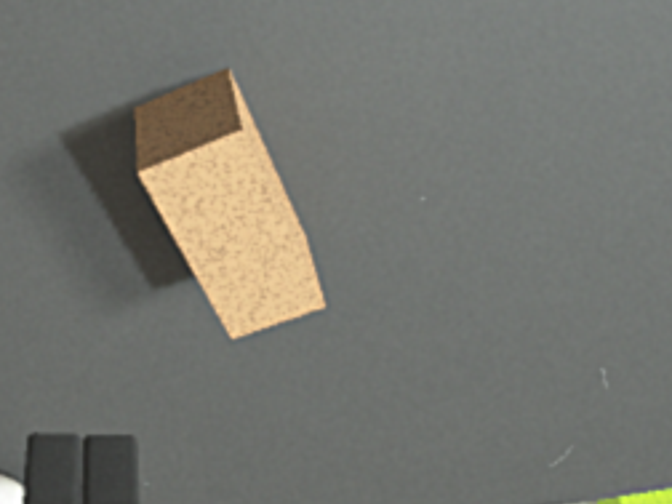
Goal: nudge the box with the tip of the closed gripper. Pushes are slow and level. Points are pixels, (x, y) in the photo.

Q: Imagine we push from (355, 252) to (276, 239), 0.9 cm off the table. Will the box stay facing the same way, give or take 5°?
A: No
